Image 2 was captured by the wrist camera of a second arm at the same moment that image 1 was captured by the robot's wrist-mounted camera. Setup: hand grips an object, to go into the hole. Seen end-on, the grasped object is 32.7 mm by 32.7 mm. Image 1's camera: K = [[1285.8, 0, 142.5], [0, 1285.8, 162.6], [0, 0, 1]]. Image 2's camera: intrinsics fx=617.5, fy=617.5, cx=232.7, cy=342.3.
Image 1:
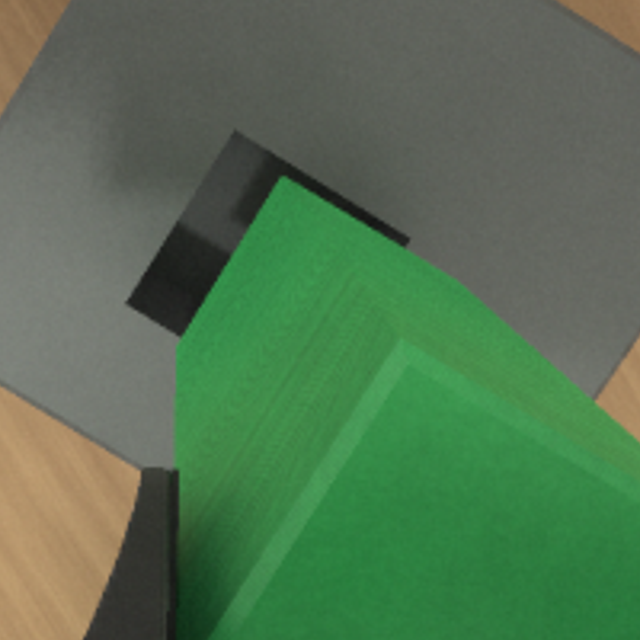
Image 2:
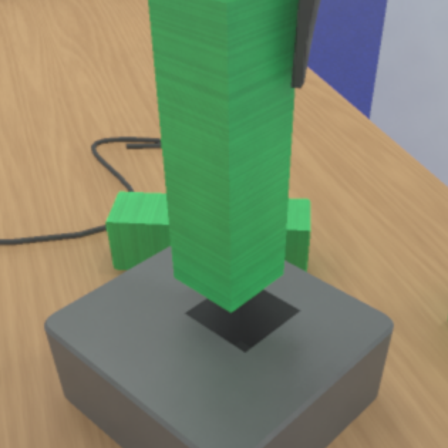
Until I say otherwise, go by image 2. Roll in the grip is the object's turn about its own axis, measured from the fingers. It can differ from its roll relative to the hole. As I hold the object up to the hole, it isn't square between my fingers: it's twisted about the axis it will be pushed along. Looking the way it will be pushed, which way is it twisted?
Clockwise
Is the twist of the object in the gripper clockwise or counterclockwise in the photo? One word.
clockwise
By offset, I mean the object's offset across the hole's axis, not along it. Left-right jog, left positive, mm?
-6 mm
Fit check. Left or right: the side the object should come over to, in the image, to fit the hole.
Right
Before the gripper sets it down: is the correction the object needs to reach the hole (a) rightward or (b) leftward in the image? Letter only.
a
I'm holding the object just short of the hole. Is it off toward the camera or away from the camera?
It's off away from the camera.
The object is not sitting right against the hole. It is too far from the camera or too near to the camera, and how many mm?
Too far from the camera, by 5 mm.
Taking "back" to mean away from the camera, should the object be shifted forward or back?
forward
